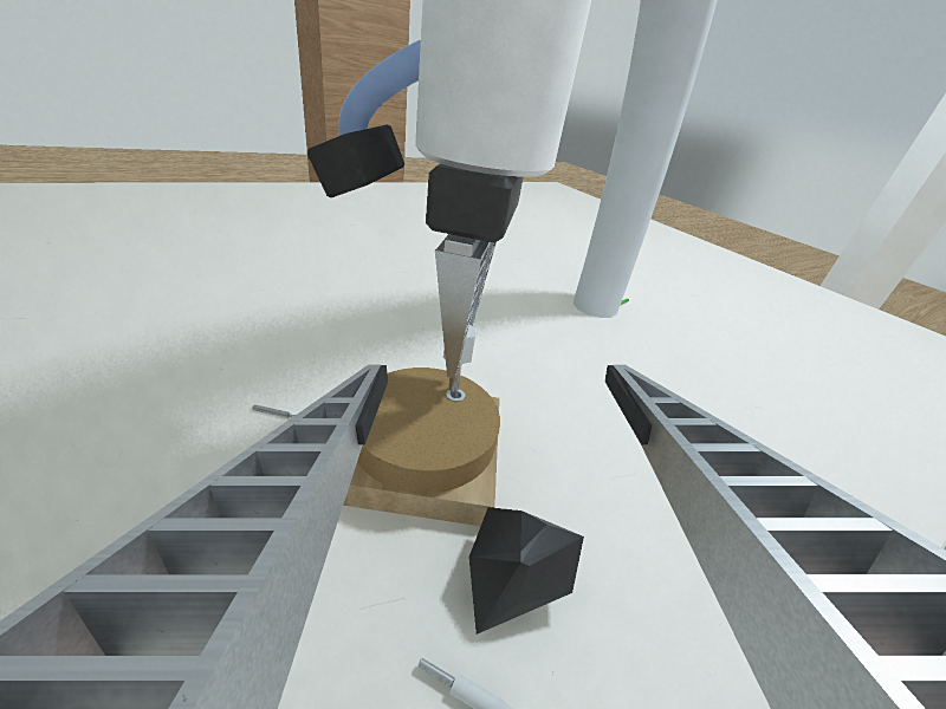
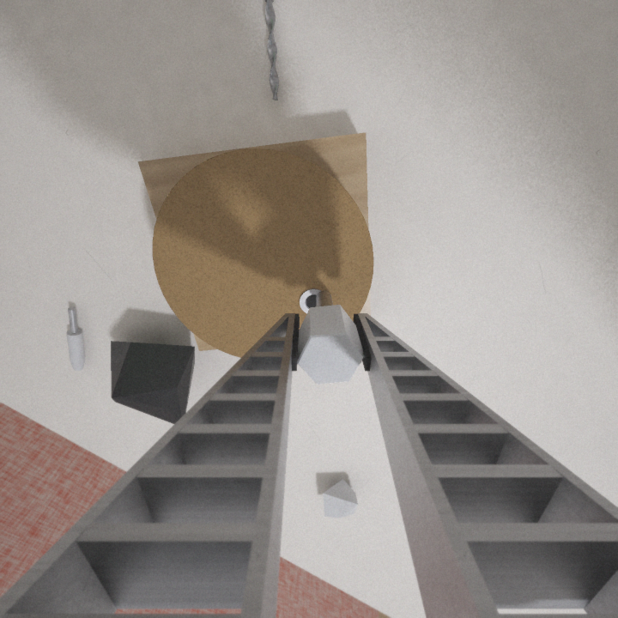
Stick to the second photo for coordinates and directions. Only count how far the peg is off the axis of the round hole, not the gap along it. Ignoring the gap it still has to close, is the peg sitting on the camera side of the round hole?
Yes
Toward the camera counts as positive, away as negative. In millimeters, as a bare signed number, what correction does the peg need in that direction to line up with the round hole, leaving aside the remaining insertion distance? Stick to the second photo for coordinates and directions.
-2.5
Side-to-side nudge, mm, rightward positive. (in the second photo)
-4.9 mm
